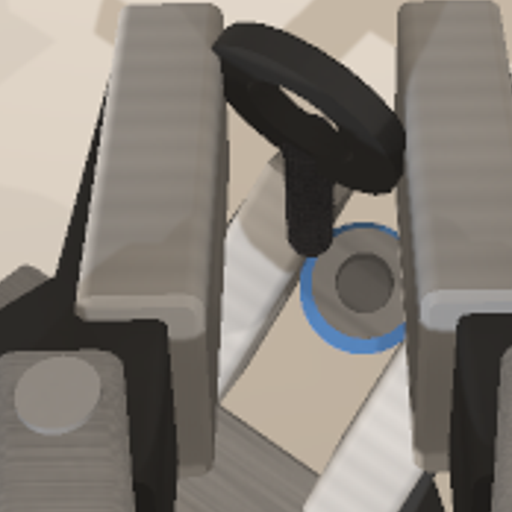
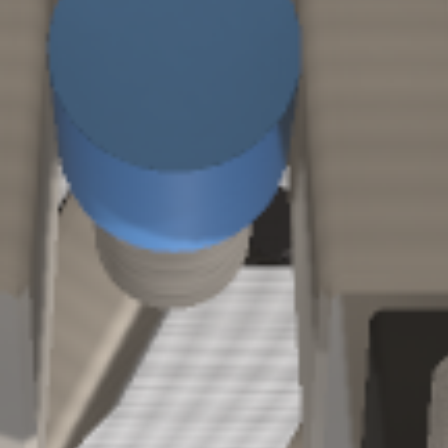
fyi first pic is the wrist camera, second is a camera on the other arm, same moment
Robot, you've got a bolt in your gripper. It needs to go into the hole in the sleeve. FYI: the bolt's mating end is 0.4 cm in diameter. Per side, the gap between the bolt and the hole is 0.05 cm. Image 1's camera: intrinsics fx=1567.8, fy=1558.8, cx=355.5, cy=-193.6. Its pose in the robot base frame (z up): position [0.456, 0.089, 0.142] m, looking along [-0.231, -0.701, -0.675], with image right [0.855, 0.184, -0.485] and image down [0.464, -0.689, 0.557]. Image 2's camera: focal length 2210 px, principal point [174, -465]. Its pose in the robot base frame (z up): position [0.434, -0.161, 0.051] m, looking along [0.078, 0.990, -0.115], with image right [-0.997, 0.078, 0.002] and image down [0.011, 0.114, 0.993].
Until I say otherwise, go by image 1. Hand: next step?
Swing the bolt's tail end 15.5° toward the bottom of the picture, pivoting on its tip. Move the bolt 4.6 mm to the right and 3.8 mm toward the bottom of the picture. Then slide it straight in.
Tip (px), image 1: [310, 235]
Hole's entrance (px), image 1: [364, 282]
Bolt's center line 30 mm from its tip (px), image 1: [308, 90]
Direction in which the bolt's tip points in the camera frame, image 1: [-0.02, 0.56, 0.83]
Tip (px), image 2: [274, 220]
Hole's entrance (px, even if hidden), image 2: [172, 229]
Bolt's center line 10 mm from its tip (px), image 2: [287, 230]
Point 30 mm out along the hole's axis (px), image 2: [170, 361]
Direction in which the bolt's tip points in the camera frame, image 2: [-0.13, -0.35, -0.93]
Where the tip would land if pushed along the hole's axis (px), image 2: [274, 217]
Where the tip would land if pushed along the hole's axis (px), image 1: [310, 235]
